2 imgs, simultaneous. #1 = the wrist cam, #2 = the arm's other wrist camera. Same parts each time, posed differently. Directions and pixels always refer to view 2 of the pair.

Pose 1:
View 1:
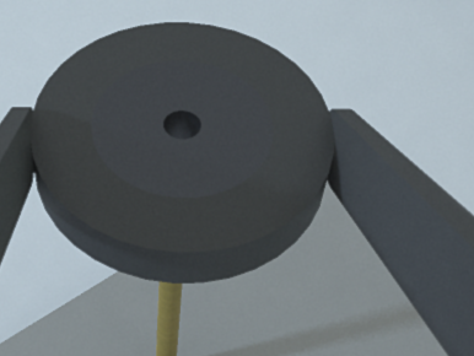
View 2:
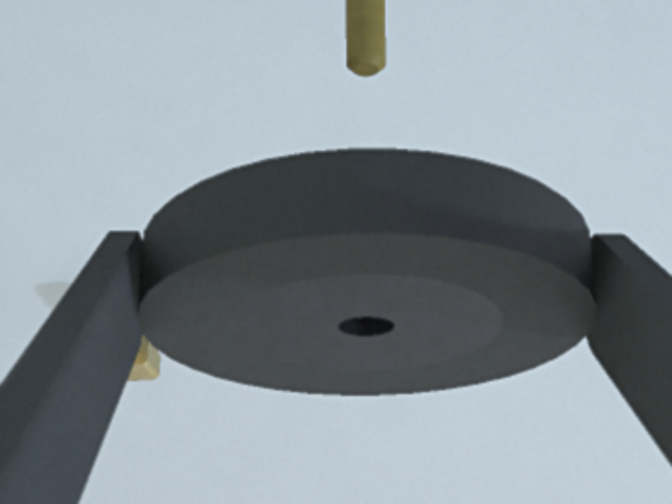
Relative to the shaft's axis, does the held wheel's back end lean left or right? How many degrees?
0 degrees
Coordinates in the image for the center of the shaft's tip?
[366, 70]
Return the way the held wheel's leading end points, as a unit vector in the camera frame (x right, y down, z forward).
[0.00, -0.92, 0.40]
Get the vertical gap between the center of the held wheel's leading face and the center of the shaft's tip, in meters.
0.0234 m

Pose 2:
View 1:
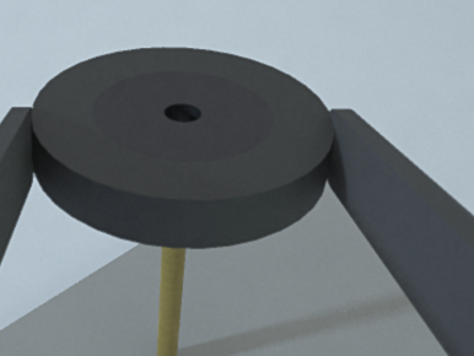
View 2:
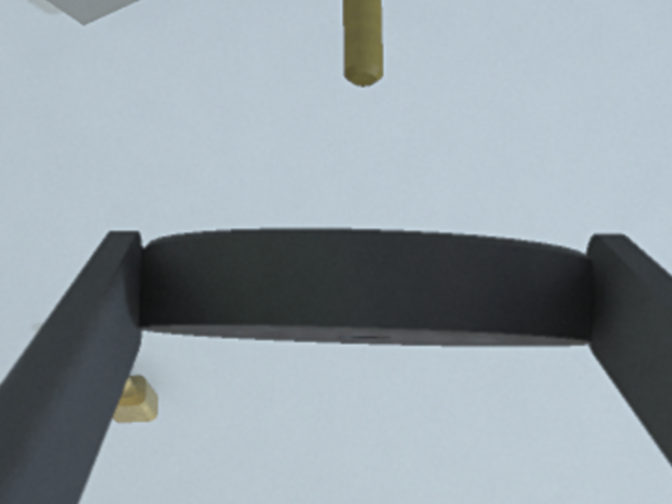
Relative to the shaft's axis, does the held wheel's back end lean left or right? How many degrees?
Left, 3 degrees
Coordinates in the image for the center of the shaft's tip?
[363, 79]
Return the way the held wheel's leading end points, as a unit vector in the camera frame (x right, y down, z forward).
[0.03, -0.99, 0.10]
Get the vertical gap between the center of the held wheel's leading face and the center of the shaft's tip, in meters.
0.0235 m

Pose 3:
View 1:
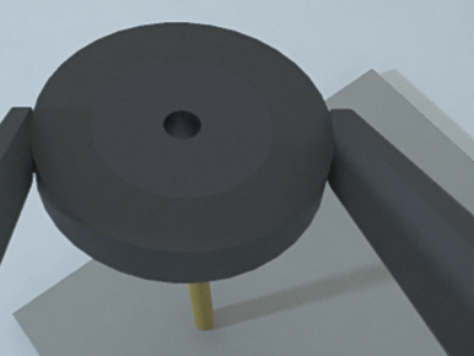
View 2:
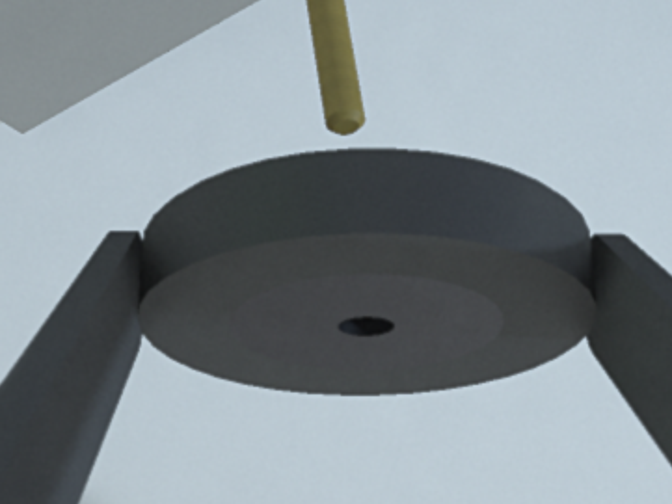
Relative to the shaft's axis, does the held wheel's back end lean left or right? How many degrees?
Left, 8 degrees
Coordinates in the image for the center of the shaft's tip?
[346, 127]
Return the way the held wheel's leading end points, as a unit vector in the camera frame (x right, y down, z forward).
[0.00, -0.92, 0.40]
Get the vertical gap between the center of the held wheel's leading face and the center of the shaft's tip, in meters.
0.0163 m

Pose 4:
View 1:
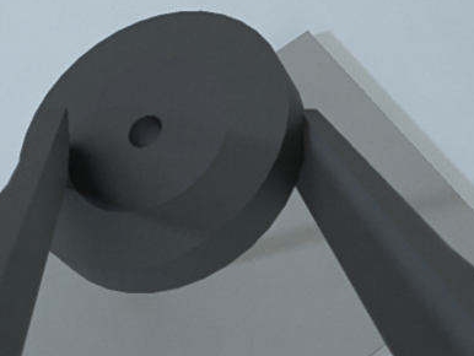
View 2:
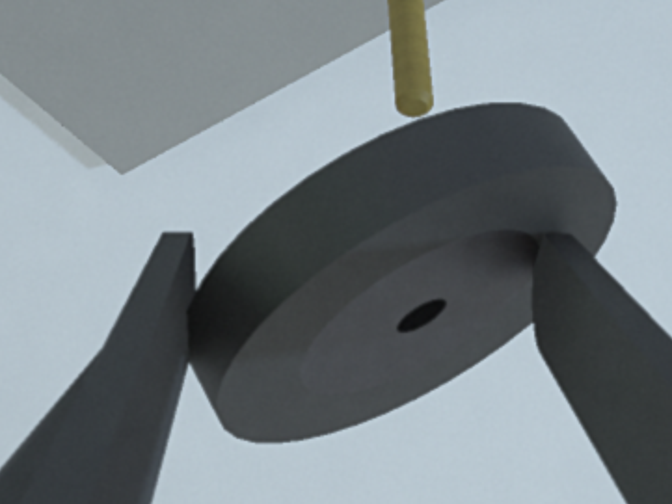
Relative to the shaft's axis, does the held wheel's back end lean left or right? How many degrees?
Right, 25 degrees
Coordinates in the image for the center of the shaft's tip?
[414, 108]
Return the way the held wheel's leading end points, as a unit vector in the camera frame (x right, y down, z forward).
[-0.46, -0.78, 0.42]
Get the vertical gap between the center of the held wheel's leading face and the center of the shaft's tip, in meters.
0.0233 m

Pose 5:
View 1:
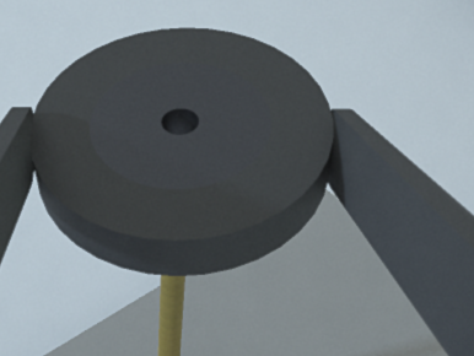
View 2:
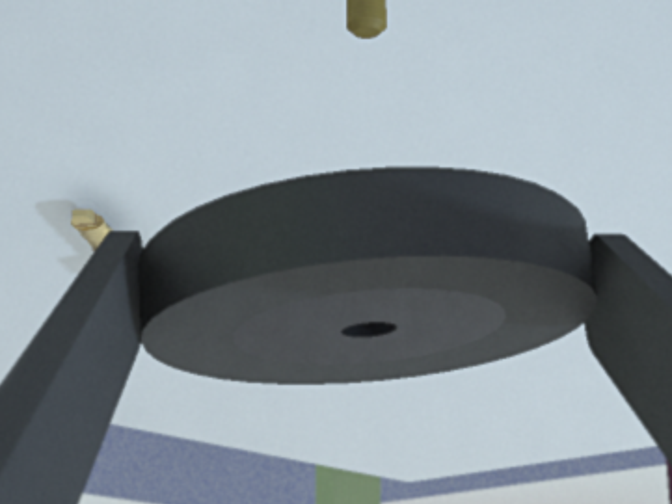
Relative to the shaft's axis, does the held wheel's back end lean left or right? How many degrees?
Right, 4 degrees
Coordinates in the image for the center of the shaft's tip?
[366, 32]
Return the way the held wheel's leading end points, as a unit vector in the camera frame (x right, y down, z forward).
[-0.08, -0.94, 0.32]
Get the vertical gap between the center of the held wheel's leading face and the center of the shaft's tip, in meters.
0.0268 m

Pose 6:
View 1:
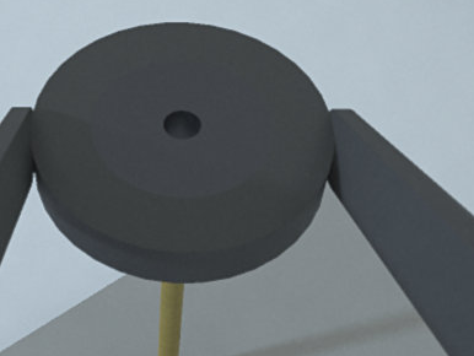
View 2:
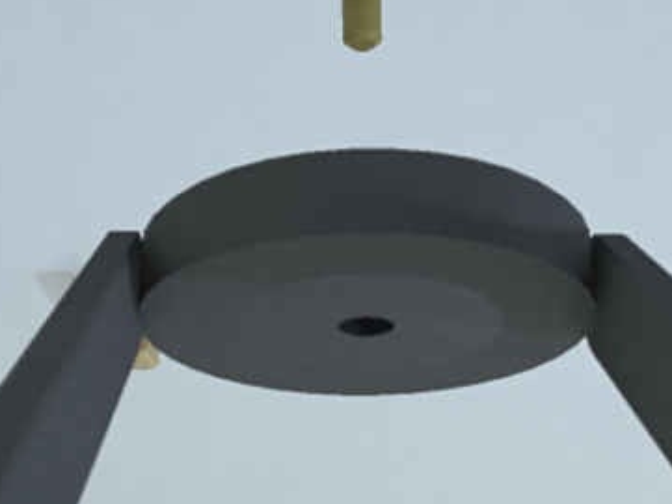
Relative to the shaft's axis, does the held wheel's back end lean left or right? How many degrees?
0 degrees
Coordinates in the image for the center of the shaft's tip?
[362, 45]
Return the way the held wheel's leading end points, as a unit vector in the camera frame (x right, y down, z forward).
[0.00, -0.92, 0.40]
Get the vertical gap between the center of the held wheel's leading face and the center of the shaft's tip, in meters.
0.0271 m
